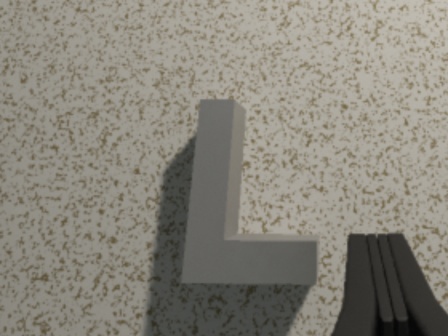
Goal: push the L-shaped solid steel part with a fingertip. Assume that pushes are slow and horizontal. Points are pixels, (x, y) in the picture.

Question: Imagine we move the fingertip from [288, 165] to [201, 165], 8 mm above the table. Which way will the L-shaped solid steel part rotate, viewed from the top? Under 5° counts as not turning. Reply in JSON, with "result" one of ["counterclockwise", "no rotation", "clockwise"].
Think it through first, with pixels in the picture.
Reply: In the picture, it goes mostly left.
The center of mass is at [236, 209].
The push's line passes above the center of mass.
Pushing left, above the center of mass, turns it counterclockwise.
Answer: {"result": "counterclockwise"}
